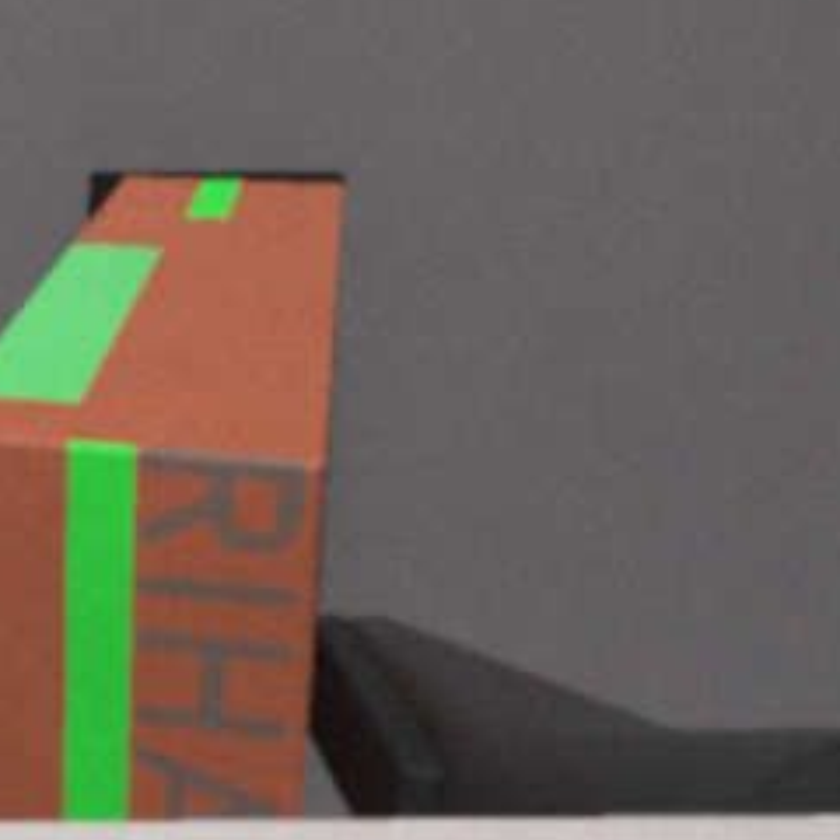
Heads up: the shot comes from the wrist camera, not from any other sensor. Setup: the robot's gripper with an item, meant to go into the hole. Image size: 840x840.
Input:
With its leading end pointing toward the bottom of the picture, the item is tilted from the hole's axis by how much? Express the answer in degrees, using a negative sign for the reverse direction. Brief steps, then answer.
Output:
Leading end at (222, 422)
50 mm back along its center line: (151, 701)
If it were straight, that would be at (374, 646)
The difference has a component of 68.3 px toward the bottom of the picture
At about 15.12 px/mm, that's 68.3 / 15.12 = 4.5 mm
Its rear end leans asin(4.5 / 50) = 5° that way, so its leading end points toward the top of the picture
Answer: -5
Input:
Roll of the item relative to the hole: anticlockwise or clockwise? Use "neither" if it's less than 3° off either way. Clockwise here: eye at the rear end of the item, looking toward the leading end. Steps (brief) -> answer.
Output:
Across its leading end, its midline runs from (121, 415) to (326, 430)
Matched to the hole, that would run from (121, 414) to (326, 431)
So it's rolled about 0°
Answer: neither
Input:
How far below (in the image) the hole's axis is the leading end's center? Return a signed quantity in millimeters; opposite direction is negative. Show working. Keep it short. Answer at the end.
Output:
Leading end at (222, 422), hole at (206, 429)
Gap along the axis ≈ 9.6 mm
Pushed straight in, it lands at (205, 397)
Its miss has a component of 32.6 px toward the top of the picture
Scale that way ≈ 9.61 px/mm
Offset = 32.6 / 9.61 = 3.4 mm
Answer: -3.4
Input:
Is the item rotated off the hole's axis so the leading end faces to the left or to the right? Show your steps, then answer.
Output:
Leading end at (222, 422)
50 mm back along its center line: (151, 701)
If it were straight, that would be at (374, 646)
The difference has a component of 213.5 px to the left
At about 16.25 px/mm, that's 213.5 / 16.25 = 13.1 mm
Its rear end leans asin(13.1 / 50) = 15° that way, so its leading end points to the right
Answer: Right
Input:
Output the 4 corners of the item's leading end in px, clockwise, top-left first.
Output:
(126, 176), (343, 184), (312, 653), (117, 631)
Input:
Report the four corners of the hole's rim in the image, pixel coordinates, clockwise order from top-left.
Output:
(88, 170), (344, 171), (315, 669), (78, 669)
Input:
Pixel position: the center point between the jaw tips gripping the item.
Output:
(125, 670)
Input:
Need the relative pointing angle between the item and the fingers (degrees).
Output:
16°
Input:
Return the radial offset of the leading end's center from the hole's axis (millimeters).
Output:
3.4 mm
